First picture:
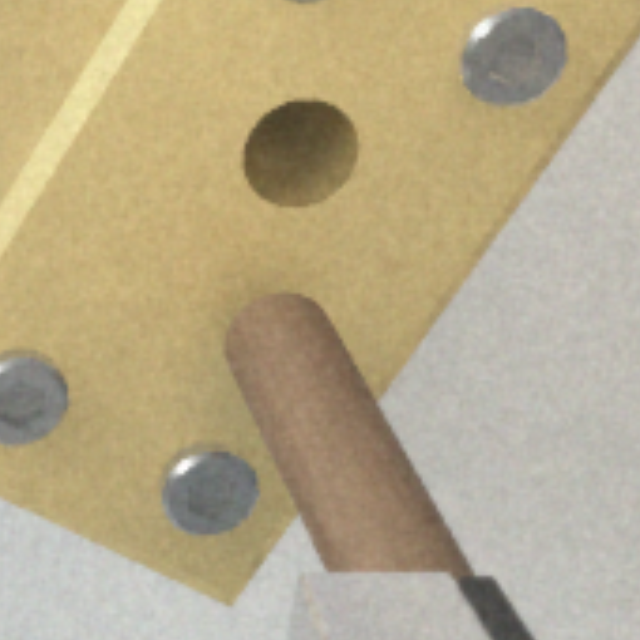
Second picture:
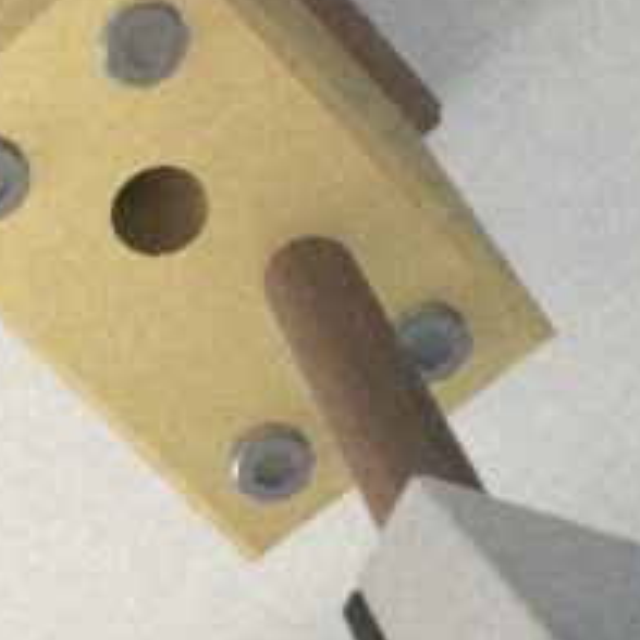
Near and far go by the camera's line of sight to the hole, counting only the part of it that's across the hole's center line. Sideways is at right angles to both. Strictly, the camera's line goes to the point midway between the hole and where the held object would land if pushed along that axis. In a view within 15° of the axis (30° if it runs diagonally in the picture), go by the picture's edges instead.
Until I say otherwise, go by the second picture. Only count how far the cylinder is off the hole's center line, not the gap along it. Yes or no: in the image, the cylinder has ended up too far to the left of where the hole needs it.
No
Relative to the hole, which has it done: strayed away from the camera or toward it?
away
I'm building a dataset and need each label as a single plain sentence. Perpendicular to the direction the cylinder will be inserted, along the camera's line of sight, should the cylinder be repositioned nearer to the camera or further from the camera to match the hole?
It should be repositioned nearer to the camera.
